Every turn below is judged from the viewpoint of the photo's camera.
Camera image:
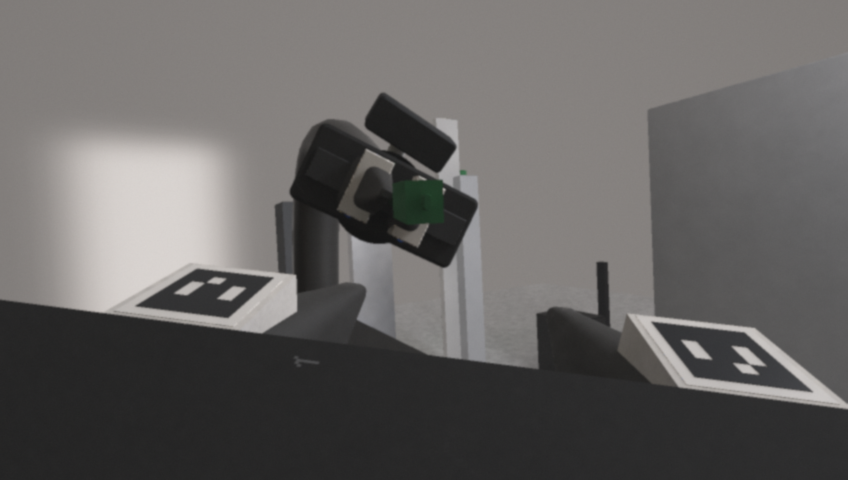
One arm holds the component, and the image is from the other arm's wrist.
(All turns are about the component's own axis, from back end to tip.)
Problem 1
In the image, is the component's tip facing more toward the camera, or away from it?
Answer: Toward
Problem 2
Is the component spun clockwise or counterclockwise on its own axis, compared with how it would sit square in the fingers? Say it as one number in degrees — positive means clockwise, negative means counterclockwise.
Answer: -28
